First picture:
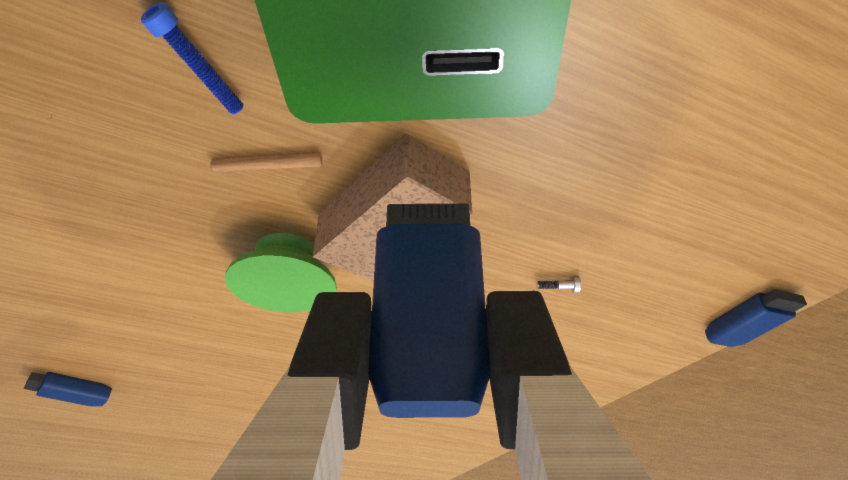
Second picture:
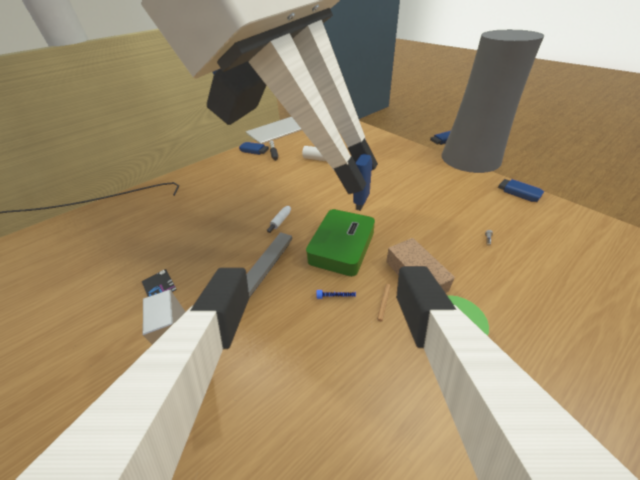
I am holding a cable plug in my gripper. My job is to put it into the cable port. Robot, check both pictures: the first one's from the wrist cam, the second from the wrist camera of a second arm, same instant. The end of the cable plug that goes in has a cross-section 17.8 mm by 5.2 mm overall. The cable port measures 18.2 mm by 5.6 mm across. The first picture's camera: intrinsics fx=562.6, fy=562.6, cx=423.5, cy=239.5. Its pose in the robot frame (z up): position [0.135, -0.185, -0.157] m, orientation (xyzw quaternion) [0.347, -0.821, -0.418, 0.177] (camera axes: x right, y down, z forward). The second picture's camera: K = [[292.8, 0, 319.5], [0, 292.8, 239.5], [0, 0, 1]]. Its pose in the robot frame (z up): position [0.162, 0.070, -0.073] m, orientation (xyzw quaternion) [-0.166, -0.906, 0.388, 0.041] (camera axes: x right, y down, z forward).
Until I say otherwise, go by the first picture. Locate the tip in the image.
[428, 210]

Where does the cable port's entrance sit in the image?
[462, 62]

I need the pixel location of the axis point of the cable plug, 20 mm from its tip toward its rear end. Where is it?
[428, 288]

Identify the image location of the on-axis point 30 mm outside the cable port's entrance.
[468, 149]

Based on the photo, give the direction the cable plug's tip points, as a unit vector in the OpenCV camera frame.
[0.00, -0.81, 0.59]

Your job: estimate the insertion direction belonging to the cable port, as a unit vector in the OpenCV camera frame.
[0.00, -0.81, 0.59]

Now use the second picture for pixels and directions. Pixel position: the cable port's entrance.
[352, 228]

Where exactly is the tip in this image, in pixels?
[361, 204]

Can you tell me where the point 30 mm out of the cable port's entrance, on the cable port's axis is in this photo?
[353, 204]

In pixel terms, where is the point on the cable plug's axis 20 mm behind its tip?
[362, 185]

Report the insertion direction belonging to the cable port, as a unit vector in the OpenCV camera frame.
[0.05, 0.72, 0.70]

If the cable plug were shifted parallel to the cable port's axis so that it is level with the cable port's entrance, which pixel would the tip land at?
[359, 236]

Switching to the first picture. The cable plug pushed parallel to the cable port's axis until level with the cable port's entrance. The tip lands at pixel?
[427, 94]

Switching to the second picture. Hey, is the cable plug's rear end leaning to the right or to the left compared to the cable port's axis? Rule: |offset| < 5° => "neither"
neither

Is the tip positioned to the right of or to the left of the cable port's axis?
Right

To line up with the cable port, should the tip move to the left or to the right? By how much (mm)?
6.8 mm left

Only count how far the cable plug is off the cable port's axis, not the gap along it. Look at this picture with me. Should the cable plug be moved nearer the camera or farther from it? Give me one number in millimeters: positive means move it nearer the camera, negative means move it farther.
-11.3 mm

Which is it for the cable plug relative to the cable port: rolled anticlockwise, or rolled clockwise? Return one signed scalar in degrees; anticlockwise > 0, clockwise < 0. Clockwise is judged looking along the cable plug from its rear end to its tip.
-2

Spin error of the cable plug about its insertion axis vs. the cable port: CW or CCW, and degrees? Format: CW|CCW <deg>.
CW 2
